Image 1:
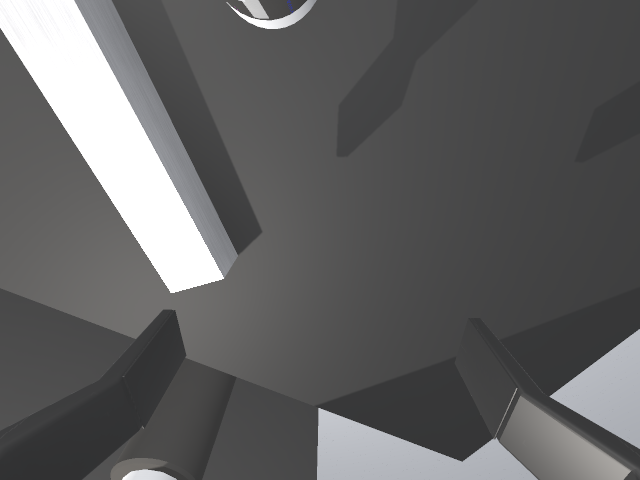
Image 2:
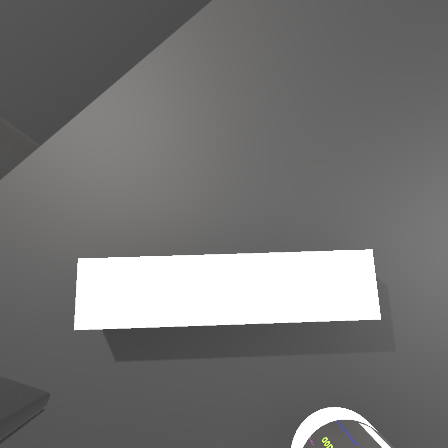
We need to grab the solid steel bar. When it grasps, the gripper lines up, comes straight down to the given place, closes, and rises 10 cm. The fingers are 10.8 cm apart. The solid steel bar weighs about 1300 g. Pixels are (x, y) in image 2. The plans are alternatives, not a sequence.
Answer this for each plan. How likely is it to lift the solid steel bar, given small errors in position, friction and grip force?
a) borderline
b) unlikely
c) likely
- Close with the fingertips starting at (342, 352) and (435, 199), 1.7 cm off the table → b
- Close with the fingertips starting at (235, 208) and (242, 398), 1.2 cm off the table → c
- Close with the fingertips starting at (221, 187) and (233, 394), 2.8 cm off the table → a
